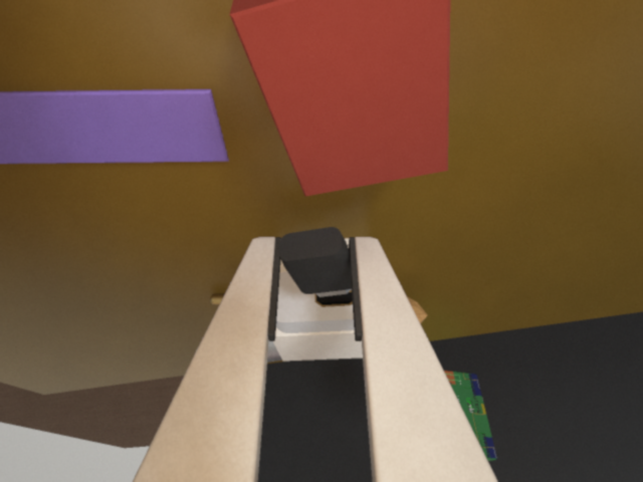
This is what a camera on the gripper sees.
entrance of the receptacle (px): (335, 298)
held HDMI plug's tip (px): (333, 289)
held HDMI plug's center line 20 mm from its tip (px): (320, 264)
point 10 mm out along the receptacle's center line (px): (333, 285)
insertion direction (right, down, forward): [0.11, 0.59, 0.80]
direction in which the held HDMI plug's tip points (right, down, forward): [0.25, 0.51, 0.82]
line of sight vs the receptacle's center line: 28°
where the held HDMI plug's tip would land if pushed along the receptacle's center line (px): (334, 301)
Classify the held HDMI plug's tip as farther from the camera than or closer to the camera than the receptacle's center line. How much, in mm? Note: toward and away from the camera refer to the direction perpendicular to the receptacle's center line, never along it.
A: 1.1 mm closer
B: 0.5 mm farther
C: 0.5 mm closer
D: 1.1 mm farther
A
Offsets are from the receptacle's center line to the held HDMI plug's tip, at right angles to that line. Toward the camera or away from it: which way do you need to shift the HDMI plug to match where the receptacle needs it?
Away
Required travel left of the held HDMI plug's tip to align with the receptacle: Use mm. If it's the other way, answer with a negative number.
-0.4
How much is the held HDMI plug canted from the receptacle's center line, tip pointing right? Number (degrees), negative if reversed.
8
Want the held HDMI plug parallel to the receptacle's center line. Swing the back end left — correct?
no
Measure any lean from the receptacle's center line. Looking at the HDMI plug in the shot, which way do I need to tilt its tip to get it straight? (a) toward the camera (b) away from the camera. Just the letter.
a
